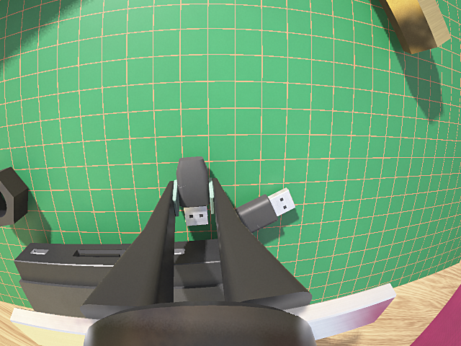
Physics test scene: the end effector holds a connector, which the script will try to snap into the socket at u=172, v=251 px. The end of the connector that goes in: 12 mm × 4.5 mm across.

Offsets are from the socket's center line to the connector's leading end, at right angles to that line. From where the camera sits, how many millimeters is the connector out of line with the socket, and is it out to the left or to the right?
15 mm, to the right

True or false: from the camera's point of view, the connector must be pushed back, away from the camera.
False

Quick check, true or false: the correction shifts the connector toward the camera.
True

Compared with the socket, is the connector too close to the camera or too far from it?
Too far
